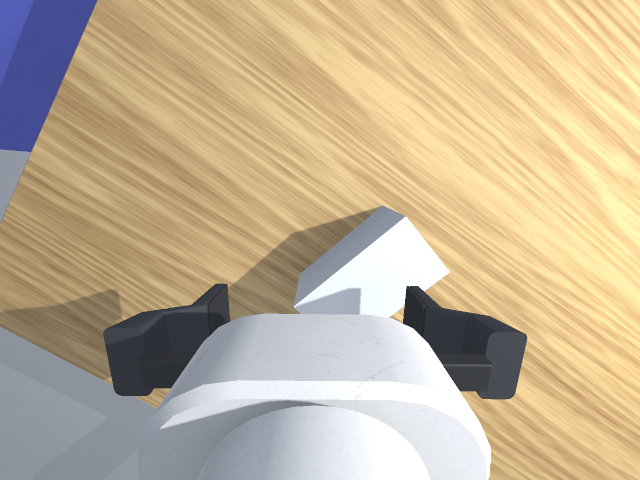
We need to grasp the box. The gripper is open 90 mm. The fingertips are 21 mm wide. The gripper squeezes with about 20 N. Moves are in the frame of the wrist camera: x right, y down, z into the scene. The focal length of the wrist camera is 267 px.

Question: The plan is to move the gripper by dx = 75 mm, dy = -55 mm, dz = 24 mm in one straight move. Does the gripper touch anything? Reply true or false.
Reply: false

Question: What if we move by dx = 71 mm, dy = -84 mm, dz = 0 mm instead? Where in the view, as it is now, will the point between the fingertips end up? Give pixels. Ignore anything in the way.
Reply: (455, 139)

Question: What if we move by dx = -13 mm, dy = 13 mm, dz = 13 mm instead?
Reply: (294, 322)

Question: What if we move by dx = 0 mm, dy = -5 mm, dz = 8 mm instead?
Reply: (317, 291)

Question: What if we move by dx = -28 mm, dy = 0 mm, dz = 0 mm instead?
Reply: (261, 304)

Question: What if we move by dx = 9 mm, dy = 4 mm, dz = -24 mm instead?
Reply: (337, 327)

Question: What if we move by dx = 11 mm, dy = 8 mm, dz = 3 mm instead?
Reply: (338, 318)

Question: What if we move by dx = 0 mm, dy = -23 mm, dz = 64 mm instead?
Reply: (317, 253)

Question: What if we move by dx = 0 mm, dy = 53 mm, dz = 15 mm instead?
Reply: (317, 390)
